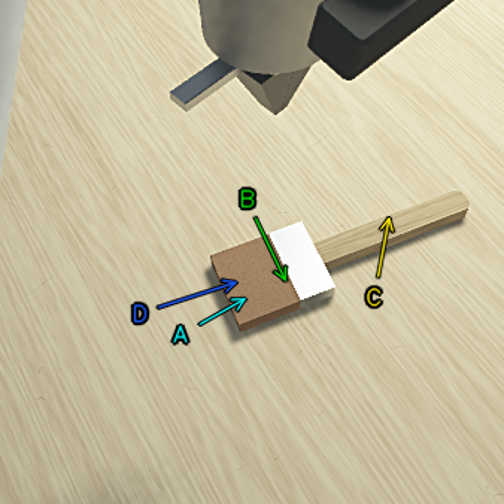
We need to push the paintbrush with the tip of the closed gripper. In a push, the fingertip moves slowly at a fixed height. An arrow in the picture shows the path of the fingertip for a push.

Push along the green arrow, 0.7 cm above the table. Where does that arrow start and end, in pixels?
From (255, 217) to (285, 279)

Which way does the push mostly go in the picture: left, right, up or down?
down

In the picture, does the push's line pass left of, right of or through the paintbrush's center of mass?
Left of it

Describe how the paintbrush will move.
It slides, and turns counterclockwise by about 20° (seen from above).
